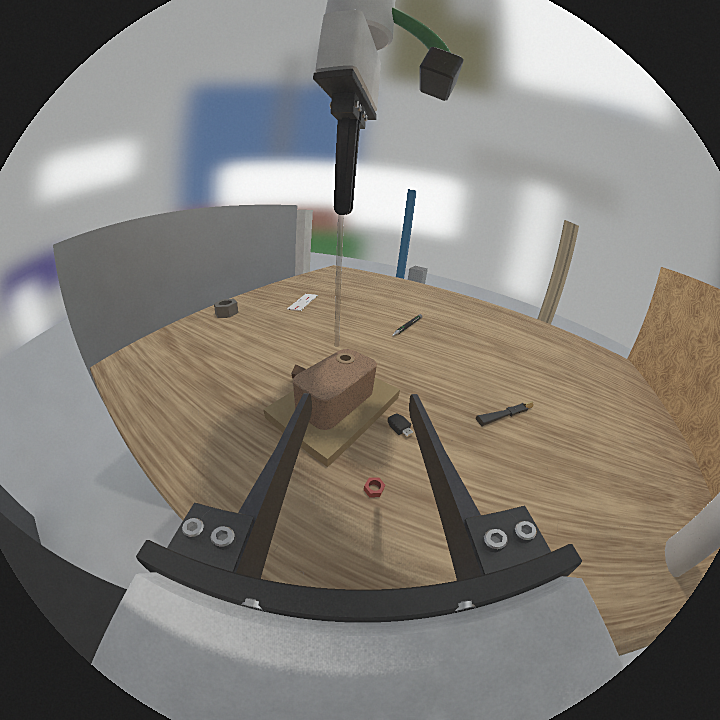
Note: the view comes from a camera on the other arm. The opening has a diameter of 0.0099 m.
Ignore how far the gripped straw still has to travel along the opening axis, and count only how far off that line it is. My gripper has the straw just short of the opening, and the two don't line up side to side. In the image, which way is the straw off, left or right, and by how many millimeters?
Left, 8.3 mm
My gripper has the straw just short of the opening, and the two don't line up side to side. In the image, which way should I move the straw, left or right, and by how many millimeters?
Right, 8.3 mm
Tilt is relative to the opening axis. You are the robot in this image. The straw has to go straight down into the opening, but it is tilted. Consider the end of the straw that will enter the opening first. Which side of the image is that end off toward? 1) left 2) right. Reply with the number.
2
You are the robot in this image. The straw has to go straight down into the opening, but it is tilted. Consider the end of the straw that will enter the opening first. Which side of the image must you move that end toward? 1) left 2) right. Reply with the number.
1
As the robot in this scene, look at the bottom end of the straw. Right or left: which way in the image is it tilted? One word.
right
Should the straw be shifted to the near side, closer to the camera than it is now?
Yes
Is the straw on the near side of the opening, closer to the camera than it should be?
No
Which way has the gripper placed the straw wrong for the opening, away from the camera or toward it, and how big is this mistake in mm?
Away from the camera, 8.1 mm.
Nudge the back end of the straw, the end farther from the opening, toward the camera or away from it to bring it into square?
Away from it
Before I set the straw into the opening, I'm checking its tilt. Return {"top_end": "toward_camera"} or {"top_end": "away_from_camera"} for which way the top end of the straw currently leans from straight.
{"top_end": "toward_camera"}
